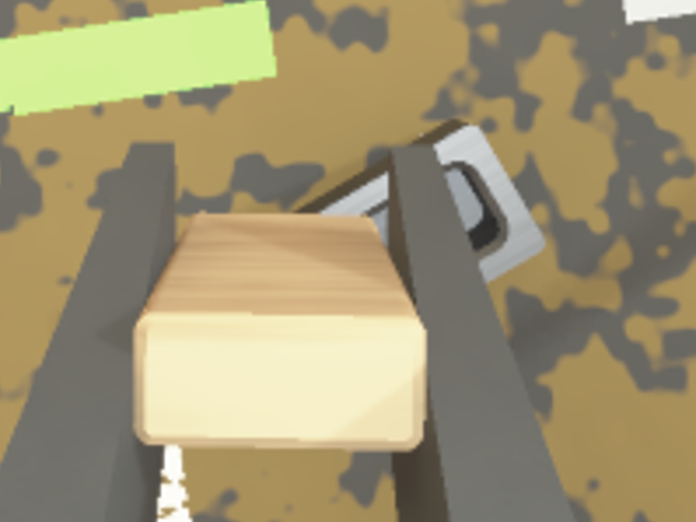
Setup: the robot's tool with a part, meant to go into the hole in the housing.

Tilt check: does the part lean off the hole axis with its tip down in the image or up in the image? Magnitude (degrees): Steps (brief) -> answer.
Tip at (280, 256)
30 mm back along its center line: (279, 319)
If it were straight, that would be at (264, 306)
The difference has a component of 12.9 px down in the image
At about 16.67 px/mm, that's 12.9 / 16.67 = 0.8 mm
Its rear end leans asin(0.8 / 30) = 2° that way, so its tip points up in the image
=> Up, 2 degrees

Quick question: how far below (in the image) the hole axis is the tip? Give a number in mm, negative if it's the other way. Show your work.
Tip at (280, 256), hole at (413, 241)
Gap along the axis ≈ 33.1 mm
Pushed straight in, it lands at (292, 221)
Its miss has a component of 19.6 px up in the image
Scale that way ≈ 10.55 px/mm
Offset = 19.6 / 10.55 = 1.9 mm
=> -1.9

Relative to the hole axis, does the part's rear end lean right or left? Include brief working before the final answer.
Tip at (280, 256)
30 mm back along its center line: (279, 319)
If it were straight, that would be at (264, 306)
The difference has a component of 15.7 px right
At about 16.72 px/mm, that's 15.7 / 16.72 = 0.9 mm
Its rear end leans asin(0.9 / 30) = 2° that way, so its tip points left
=> Right

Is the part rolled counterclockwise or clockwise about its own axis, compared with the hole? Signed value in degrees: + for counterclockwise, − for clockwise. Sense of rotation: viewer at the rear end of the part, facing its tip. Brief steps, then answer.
Across its tip, its midline runs from (195, 254) to (366, 257)
Matched to the hole, that would run from (207, 299) to (354, 212)
So it's rolled about 32° clockwise
=> -32
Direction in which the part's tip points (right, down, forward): [0.03, -0.07, 1.00]
